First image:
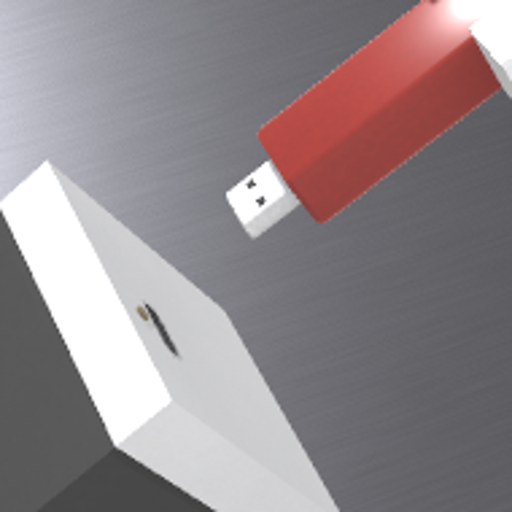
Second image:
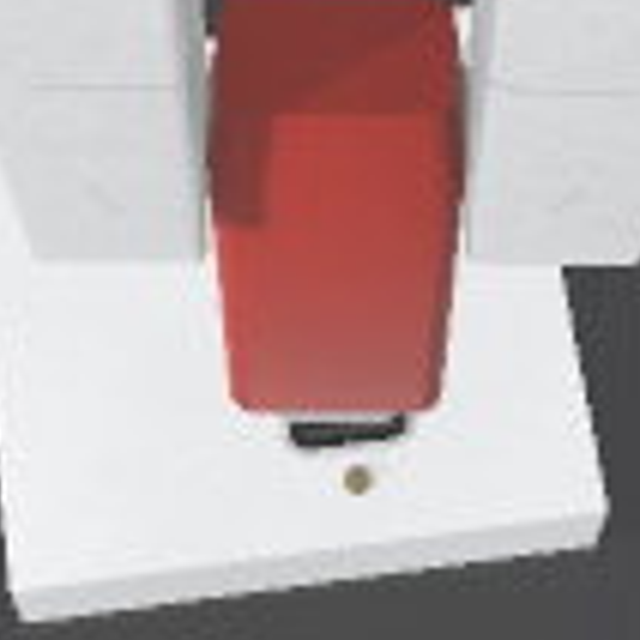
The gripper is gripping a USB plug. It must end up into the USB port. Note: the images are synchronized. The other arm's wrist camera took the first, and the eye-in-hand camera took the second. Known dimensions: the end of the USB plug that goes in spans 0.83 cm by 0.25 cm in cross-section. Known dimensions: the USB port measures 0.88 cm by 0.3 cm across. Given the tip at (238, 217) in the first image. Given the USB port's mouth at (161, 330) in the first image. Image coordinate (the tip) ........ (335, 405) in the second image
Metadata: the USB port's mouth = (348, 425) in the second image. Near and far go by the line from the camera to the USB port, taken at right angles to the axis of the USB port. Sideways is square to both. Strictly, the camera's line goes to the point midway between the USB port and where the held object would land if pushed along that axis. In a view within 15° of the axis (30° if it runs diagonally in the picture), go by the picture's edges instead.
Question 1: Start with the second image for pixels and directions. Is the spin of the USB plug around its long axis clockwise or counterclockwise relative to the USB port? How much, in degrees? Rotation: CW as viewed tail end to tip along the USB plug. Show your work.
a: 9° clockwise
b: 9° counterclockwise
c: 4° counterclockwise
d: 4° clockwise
Across its tip, its midline runs from (272, 405) to (399, 406)
Matched to the USB port, that would run from (273, 414) to (398, 397)
So it's rolled about 9° clockwise
Answer: a

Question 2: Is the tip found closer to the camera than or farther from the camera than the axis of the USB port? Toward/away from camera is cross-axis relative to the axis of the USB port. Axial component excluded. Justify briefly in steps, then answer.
The second image: tip at (335, 405), USB port at (348, 425)
The first image: tip at (238, 217), USB port at (161, 330)
Let g be the gap along the axis, d the offset away from the second image's camera, and s the offset to the right in the second image
s ≈ -1.0 mm
In the second image it looks 1.2 mm out along the axis: 0.35 g + 0.94 d + 0.01 s = 1.2
In the first image it looks 15.1 mm out along the axis: 0.98 g + 0.13 d - 0.17 s = 15.1
Solving: g = 15.8 mm, d = -4.6 mm
Answer: closer

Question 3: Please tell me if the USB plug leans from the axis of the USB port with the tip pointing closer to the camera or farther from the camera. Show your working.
Tip at (335, 405)
30 mm back along its center line: (336, 172)
If it were straight, that would be at (344, 202)
The difference has a component of 30.1 px farther from the camera
At about 17.24 px/mm, that's 30.1 / 17.24 = 1.7 mm
Its tail end leans asin(1.7 / 30) = 3° that way, so its tip points closer to the camera
Answer: closer

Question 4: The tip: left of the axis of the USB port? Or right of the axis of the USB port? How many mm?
left, 1.0 mm
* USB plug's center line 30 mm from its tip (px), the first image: (452, 51)
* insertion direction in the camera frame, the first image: [-0.77, 0.58, 0.26]
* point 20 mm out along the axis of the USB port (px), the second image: (355, 317)
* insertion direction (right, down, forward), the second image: [-0.01, 0.33, 0.95]
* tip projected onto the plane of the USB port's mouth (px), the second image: (332, 484)
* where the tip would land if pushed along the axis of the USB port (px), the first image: (135, 303)

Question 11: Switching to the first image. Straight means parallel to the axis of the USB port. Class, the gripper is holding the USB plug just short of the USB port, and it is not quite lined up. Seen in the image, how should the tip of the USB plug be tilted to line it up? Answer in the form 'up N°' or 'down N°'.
down 2°

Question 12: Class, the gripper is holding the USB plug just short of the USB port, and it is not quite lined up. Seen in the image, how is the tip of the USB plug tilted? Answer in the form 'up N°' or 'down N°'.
up 2°
